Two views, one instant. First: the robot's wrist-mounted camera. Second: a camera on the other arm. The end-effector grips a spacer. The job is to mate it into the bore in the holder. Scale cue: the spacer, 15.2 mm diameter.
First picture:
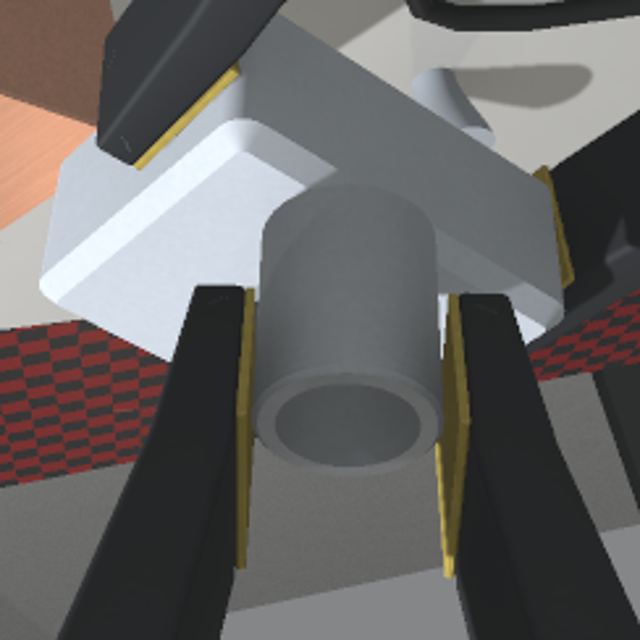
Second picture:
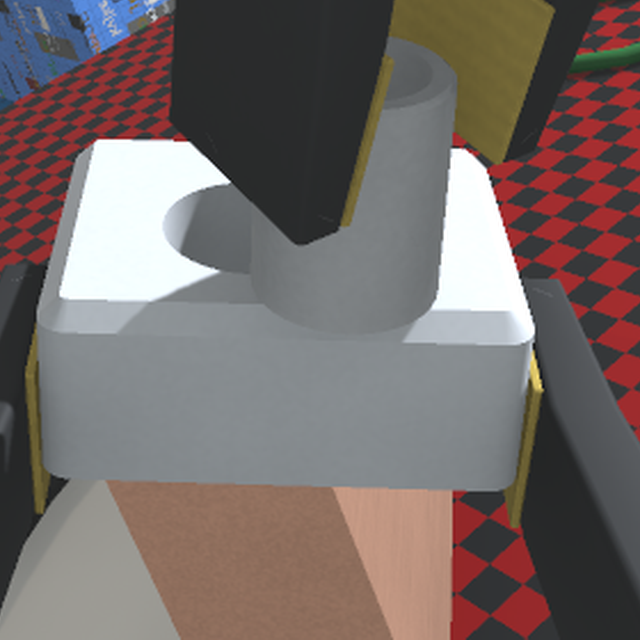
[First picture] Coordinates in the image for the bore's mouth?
[336, 320]
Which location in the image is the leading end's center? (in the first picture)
[348, 242]
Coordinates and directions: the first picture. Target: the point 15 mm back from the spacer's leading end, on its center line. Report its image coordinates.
[347, 385]
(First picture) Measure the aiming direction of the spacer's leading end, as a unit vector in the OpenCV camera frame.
[0.04, -0.69, 0.72]
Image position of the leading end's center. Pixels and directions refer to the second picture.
[344, 279]
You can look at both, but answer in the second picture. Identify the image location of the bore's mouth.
[251, 225]
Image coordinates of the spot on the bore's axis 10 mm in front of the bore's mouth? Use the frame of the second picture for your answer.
[254, 124]
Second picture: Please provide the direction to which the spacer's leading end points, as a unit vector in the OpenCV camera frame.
[-0.02, 0.91, 0.41]
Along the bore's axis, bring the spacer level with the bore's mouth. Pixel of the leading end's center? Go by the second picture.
[343, 293]
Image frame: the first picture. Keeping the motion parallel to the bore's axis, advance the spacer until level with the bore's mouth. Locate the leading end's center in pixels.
[348, 231]
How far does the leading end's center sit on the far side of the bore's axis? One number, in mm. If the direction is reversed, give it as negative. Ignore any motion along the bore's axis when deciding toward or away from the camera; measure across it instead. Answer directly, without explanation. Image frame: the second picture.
-9.9
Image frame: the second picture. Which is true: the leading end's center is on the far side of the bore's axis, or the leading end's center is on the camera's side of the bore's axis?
Camera's side
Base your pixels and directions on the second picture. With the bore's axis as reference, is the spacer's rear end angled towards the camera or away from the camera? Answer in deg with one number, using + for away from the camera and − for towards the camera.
0
